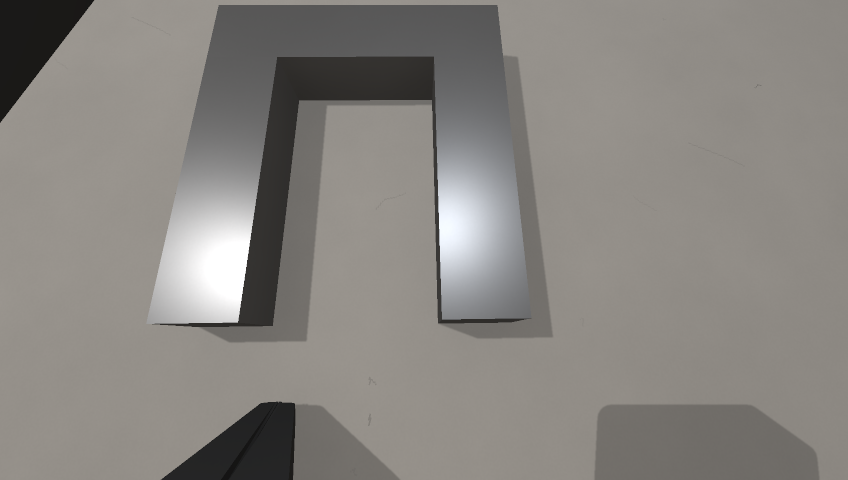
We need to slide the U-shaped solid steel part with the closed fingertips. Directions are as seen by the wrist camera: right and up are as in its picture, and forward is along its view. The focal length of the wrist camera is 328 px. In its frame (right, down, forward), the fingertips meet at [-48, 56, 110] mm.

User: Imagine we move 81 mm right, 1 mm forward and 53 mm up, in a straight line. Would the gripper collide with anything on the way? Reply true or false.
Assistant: true
